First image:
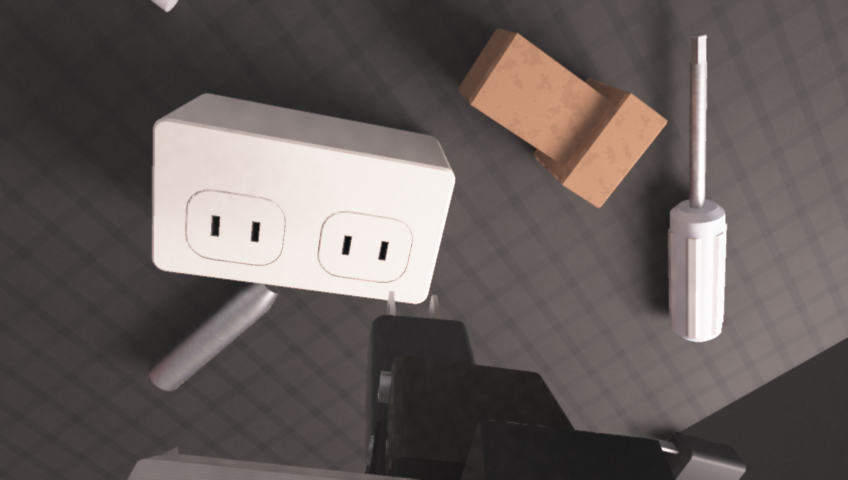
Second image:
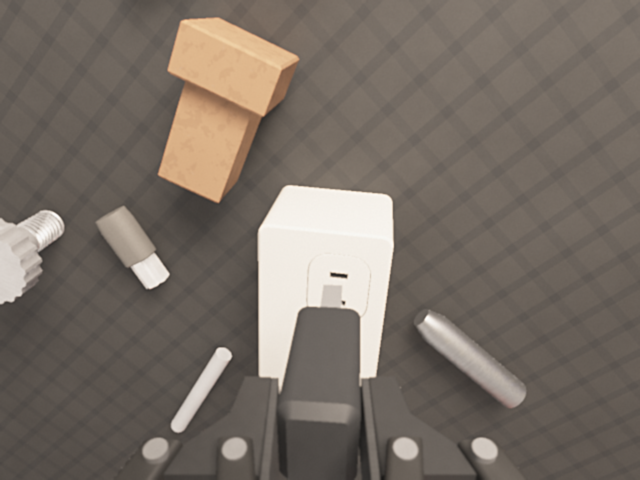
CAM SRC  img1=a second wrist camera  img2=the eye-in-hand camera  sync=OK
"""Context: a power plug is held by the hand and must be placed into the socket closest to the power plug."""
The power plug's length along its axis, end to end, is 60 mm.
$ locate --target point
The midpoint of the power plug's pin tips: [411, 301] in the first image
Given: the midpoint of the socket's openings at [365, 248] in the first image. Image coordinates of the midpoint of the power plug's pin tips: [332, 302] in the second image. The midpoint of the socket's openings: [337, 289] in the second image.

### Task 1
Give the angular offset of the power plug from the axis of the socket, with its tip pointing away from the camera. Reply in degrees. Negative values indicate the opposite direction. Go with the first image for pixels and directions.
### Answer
-3
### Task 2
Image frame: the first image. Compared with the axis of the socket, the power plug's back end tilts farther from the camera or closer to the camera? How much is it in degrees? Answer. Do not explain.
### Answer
3° farther
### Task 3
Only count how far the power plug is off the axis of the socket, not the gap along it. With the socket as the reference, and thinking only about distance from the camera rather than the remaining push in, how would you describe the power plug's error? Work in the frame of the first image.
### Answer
Further from the camera than the target
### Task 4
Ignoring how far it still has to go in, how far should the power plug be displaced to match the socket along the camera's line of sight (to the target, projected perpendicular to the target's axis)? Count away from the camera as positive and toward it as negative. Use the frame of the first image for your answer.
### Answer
-3.3 mm
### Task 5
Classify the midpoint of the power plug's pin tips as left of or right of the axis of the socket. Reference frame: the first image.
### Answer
Right
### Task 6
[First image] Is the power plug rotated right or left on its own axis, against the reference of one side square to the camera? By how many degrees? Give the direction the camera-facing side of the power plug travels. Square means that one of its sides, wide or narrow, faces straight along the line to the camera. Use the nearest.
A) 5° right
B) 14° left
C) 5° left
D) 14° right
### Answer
D
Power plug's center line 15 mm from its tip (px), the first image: [415, 332]
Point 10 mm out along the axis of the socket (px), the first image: [364, 261]
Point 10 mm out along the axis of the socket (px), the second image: [335, 302]
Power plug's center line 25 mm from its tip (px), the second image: [327, 350]
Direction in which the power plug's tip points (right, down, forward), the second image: [0.08, -0.43, 0.90]
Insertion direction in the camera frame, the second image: [0.13, -0.43, 0.89]
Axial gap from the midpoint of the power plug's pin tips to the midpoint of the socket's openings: 31.3 mm
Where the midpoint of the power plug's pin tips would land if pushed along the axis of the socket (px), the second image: [340, 258]
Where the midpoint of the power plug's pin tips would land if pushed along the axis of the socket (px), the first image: [405, 254]
